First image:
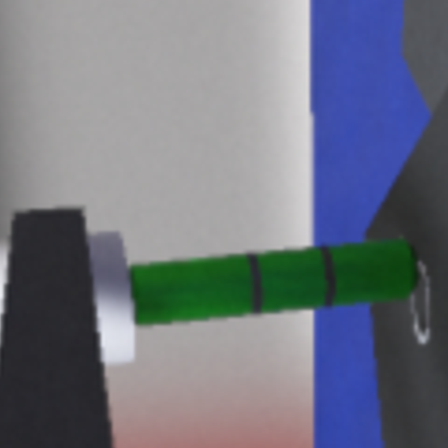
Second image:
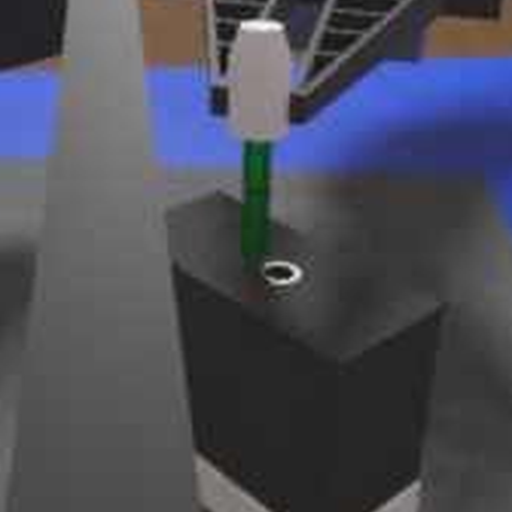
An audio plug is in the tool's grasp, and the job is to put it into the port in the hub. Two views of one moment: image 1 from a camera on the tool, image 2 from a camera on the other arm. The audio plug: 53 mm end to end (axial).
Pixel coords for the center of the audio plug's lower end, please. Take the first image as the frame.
(412, 268)

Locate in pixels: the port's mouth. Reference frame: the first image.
(421, 302)

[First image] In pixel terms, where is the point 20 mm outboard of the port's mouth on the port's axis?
(235, 316)

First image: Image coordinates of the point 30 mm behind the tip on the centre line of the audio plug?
(124, 296)

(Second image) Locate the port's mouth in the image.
(280, 272)

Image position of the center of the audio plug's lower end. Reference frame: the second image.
(254, 258)

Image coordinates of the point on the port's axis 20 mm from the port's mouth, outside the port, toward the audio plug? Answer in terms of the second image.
(285, 192)

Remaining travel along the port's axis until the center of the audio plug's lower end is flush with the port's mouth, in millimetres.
1.8 mm

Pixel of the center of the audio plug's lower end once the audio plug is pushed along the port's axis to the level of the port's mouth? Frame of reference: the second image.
(253, 265)

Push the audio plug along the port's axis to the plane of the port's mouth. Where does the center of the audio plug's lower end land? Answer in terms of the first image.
(430, 266)

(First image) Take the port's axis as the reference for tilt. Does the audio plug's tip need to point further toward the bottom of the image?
Yes

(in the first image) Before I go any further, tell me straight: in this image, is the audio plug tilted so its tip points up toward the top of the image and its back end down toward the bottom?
Yes

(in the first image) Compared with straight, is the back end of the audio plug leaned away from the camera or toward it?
Toward the camera

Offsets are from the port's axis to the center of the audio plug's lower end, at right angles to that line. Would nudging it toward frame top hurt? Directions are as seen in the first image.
Yes

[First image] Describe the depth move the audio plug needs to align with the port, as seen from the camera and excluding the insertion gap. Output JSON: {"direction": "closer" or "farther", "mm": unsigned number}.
{"direction": "farther", "mm": 5.2}

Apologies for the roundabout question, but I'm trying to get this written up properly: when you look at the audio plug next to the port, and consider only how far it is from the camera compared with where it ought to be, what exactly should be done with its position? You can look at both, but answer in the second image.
Move it closer to the camera
